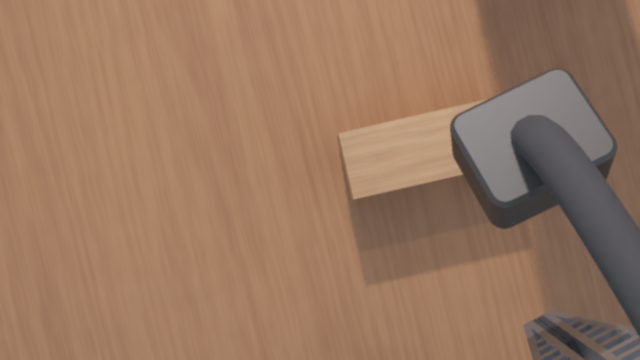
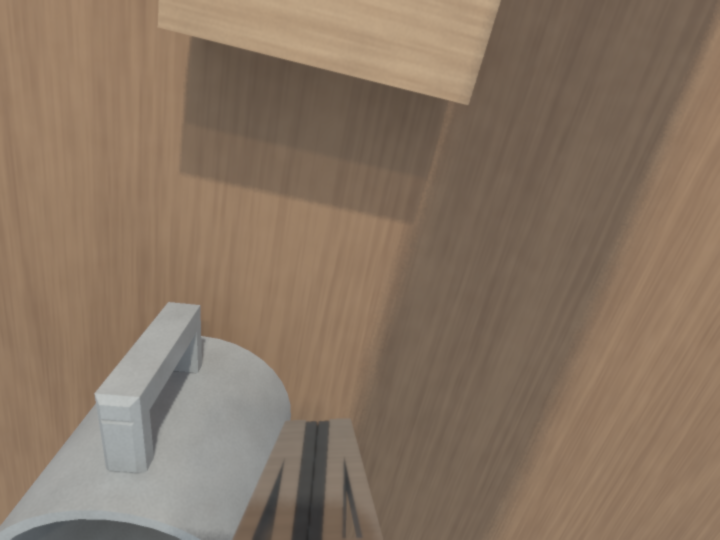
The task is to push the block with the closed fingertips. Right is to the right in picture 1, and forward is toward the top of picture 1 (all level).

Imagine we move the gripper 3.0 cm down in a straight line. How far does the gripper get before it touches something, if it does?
All the way
